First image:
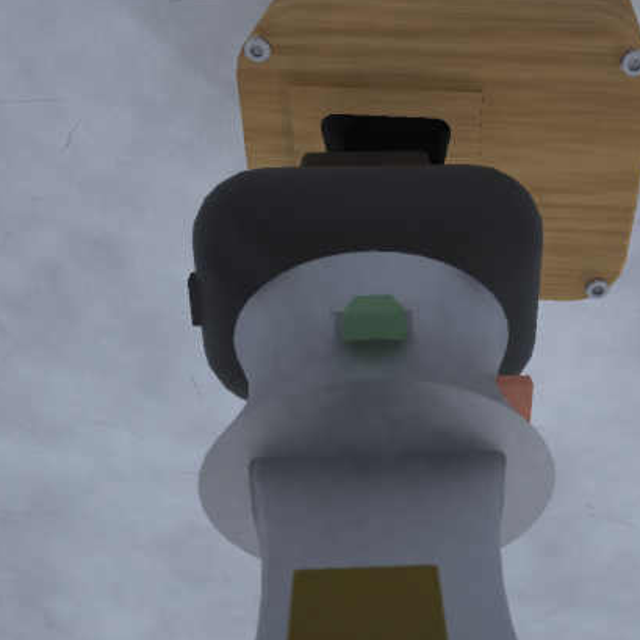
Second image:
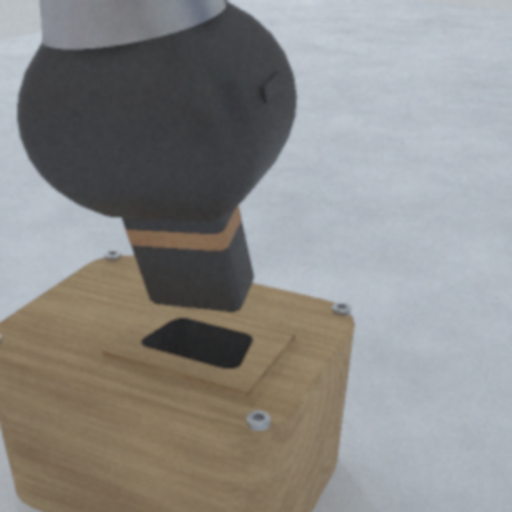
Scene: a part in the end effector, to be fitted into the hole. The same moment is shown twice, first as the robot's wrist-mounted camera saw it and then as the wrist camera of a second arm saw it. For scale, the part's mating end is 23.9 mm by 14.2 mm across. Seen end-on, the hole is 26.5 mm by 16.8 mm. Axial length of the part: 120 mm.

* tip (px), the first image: (365, 185)
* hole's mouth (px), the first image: (385, 153)
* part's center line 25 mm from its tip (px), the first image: (367, 238)
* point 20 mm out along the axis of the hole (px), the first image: (373, 204)
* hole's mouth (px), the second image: (200, 341)
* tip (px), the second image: (206, 291)
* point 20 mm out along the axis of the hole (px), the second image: (199, 265)
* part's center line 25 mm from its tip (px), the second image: (178, 190)
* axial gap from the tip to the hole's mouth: 14.5 mm
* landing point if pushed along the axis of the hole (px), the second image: (207, 344)
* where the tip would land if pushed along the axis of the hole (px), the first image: (375, 149)
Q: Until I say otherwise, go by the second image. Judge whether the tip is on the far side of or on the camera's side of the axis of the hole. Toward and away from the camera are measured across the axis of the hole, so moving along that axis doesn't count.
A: camera's side
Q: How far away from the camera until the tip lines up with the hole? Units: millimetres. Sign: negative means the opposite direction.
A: +1.8
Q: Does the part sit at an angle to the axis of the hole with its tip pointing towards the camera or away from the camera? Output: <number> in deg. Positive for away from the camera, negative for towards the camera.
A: +5
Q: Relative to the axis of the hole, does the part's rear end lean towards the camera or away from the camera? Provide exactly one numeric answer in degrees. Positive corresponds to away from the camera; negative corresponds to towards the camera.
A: -5
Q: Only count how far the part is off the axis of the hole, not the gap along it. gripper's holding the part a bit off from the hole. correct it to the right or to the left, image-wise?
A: to the left
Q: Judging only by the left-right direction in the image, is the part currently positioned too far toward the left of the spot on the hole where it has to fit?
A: No
